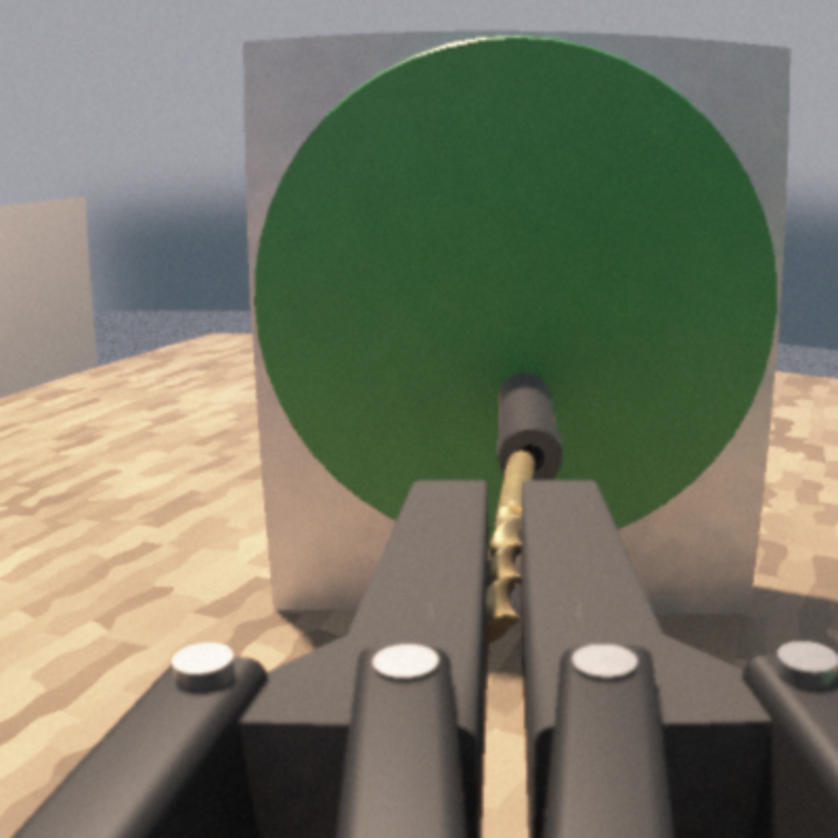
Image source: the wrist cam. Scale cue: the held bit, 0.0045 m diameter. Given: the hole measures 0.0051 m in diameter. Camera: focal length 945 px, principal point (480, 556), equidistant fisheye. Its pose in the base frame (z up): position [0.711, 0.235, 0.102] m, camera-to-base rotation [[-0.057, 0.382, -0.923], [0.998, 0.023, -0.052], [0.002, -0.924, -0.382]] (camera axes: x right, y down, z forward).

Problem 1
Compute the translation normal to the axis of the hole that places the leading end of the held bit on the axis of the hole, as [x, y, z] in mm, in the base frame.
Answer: [-0.1, 1.7, 0.1]
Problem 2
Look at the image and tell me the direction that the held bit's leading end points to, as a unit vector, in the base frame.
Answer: [-1.00, 0.02, -0.06]
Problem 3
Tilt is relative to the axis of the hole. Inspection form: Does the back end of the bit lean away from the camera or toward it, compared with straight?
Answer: The back end leans 4° toward the camera.
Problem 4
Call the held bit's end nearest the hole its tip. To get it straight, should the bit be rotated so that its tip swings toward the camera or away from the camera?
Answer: Toward the camera
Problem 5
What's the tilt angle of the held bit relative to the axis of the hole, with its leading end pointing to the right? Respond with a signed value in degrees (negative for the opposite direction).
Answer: +3
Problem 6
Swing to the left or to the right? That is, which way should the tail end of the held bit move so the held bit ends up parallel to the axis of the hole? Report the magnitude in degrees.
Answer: Right, 3 deg
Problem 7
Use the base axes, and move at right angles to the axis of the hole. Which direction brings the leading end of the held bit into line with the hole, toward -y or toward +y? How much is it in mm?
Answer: +y, 1.7 mm
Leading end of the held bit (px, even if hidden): (521, 464)
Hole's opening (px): (530, 458)
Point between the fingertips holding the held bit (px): (504, 557)
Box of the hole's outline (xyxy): [515, 444, 545, 472]
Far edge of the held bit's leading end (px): (522, 474)
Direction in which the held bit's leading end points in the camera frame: [0.08, -0.33, 0.94]
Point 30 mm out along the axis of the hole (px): (536, 517)
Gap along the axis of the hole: 3.1 mm
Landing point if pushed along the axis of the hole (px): (520, 459)
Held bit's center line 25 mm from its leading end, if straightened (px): (524, 513)
